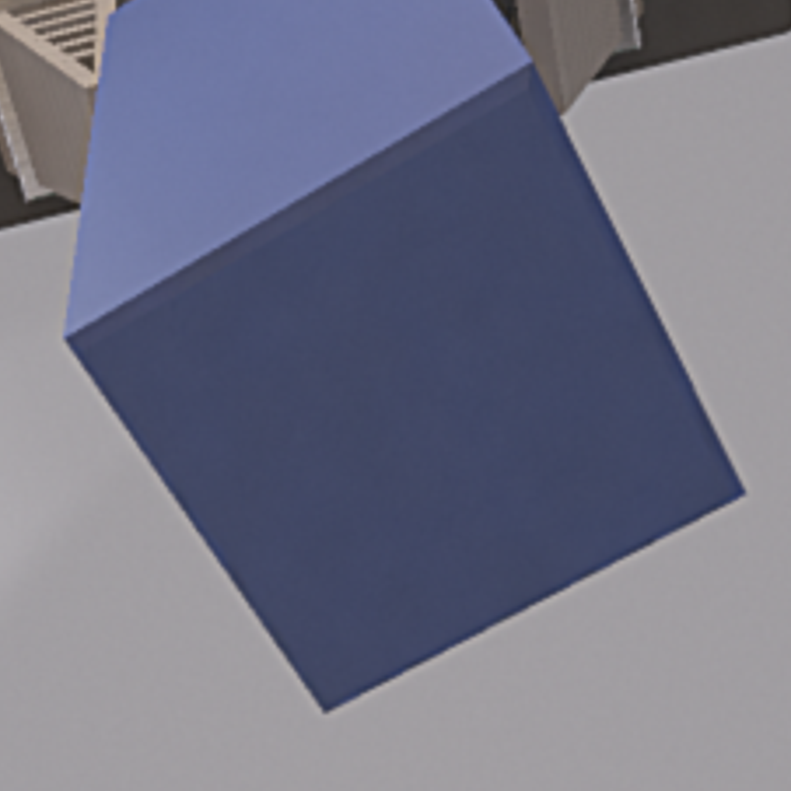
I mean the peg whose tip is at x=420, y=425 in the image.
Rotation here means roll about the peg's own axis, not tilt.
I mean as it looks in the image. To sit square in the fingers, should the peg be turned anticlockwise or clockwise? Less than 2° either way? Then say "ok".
Clockwise
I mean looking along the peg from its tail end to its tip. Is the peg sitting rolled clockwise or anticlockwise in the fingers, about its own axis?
Clockwise
